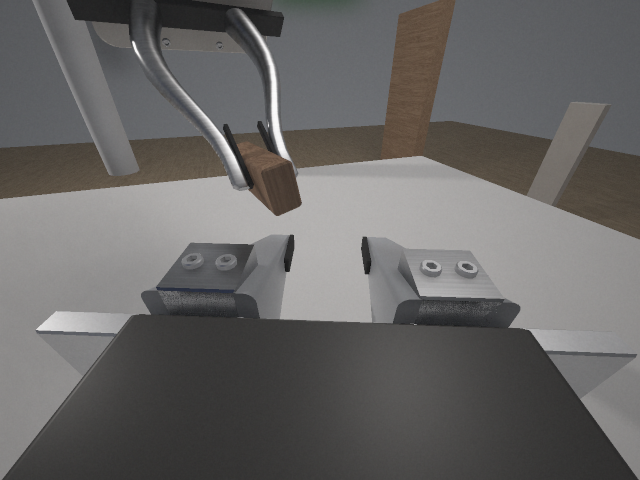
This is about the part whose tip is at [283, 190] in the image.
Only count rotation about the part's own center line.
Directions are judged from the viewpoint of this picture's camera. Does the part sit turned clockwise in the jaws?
no

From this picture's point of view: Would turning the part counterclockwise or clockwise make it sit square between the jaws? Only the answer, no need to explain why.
clockwise

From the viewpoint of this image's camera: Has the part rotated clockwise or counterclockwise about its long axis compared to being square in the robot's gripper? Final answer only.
counterclockwise

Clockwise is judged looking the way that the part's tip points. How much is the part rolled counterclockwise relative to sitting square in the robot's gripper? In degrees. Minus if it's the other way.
-10
